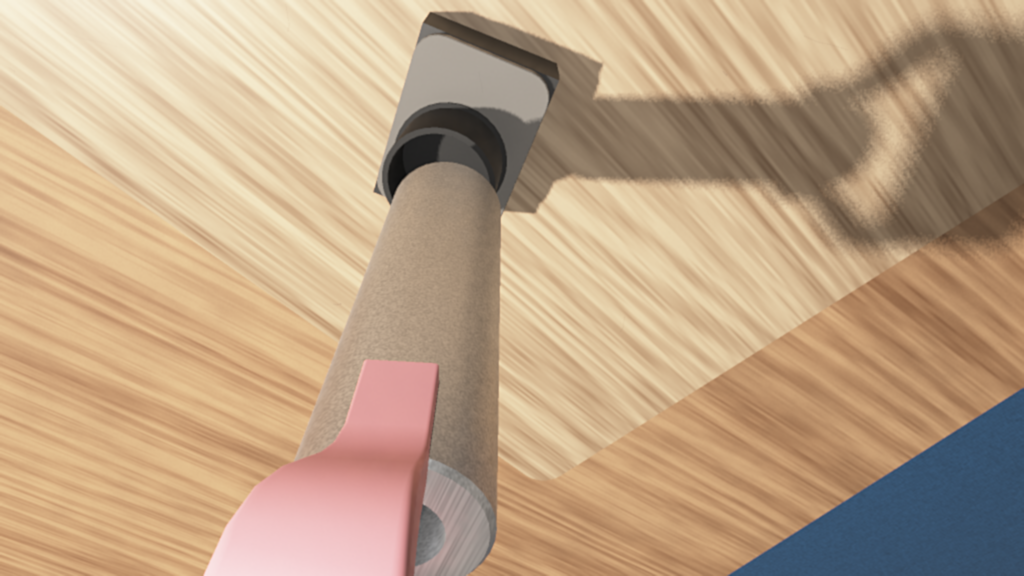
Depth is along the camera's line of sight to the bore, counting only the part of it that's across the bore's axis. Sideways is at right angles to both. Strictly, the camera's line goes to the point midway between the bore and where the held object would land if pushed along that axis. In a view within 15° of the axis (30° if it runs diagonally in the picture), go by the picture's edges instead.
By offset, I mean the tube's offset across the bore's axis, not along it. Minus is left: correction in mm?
-7.4 mm

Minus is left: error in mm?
7.4 mm

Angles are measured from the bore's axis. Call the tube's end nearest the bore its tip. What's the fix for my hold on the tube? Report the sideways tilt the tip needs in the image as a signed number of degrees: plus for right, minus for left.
4.9°

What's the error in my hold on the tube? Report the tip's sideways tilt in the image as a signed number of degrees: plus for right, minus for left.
-4.9°

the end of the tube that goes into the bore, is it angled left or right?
left
